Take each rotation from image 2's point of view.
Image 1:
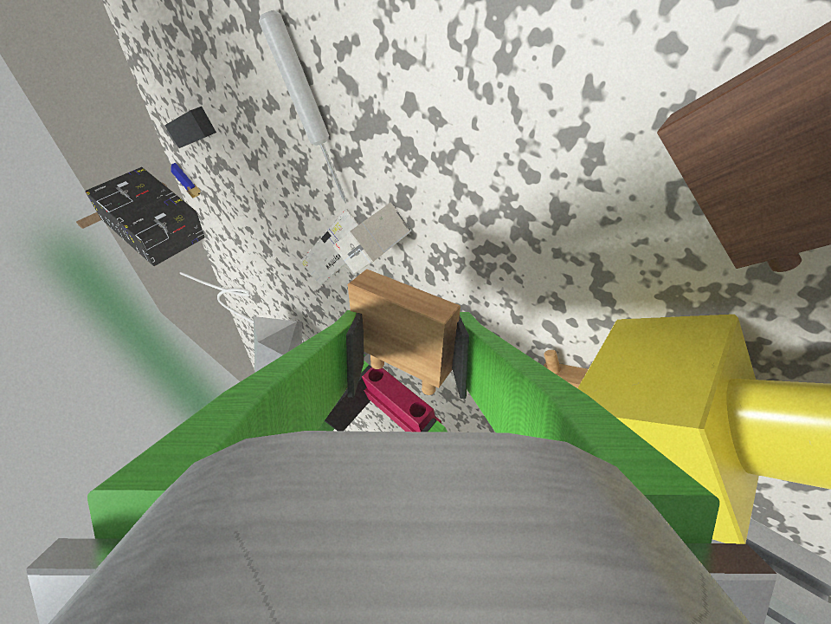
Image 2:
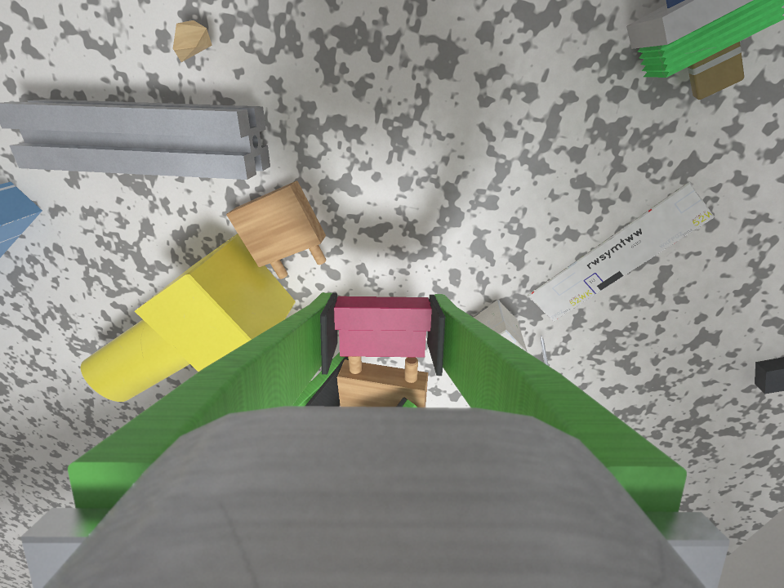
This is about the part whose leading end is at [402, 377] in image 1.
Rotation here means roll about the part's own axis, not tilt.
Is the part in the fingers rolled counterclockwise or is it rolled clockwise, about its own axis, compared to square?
Counterclockwise
